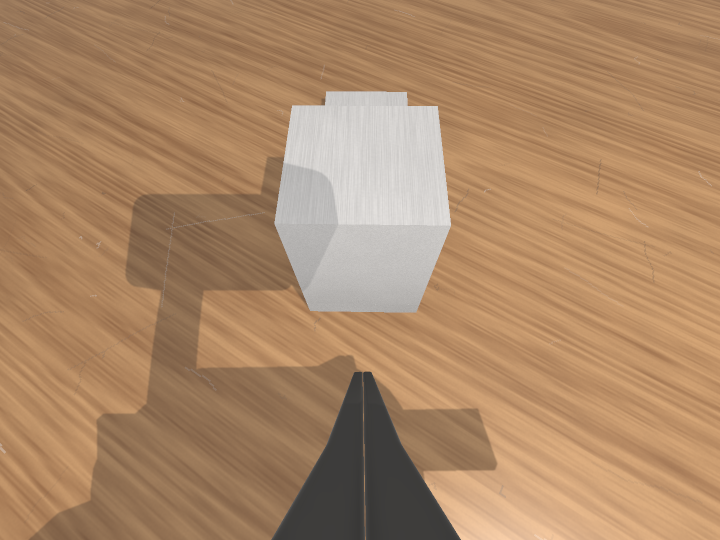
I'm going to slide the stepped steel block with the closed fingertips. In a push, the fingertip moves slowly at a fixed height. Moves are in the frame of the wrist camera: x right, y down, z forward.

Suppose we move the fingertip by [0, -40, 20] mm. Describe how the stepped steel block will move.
It slides along with almost no turn.

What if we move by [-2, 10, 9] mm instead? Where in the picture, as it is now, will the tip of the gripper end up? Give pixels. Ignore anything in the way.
[357, 399]

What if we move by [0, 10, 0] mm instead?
[362, 408]
